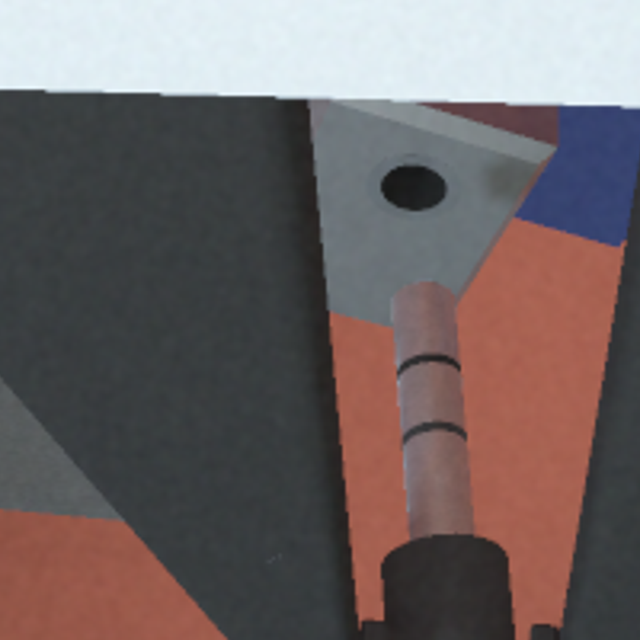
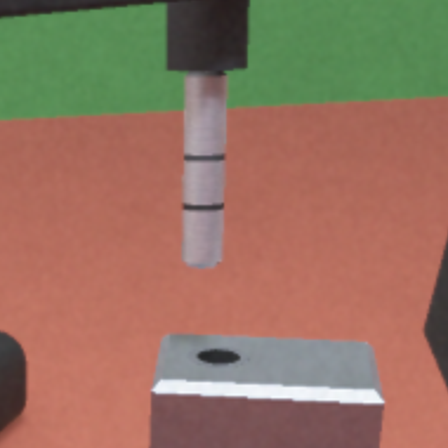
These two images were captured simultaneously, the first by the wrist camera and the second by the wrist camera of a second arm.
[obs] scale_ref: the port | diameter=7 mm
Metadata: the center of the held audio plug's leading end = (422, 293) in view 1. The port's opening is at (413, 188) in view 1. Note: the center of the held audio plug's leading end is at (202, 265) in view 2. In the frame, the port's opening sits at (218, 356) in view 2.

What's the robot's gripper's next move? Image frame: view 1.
Tilt the held audio plug's rear end 6.2° left, pivoting on its tip. Move the held audio plug 1 mm left and 3 mm away from the camera. Then slide it straight in.
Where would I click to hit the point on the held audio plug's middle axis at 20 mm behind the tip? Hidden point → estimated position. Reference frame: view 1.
(437, 471)
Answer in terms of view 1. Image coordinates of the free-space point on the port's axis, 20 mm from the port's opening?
(406, 354)
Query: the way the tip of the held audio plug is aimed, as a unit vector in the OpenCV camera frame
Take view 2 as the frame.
[0.03, 0.95, 0.31]
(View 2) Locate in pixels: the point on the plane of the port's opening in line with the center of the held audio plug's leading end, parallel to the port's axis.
(197, 355)
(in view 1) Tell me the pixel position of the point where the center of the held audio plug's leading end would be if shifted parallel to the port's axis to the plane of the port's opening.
(427, 168)
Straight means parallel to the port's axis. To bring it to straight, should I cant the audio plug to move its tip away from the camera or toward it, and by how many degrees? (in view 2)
Tip away from the camera, 6.0°
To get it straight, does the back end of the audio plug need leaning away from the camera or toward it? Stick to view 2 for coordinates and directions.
Toward the camera
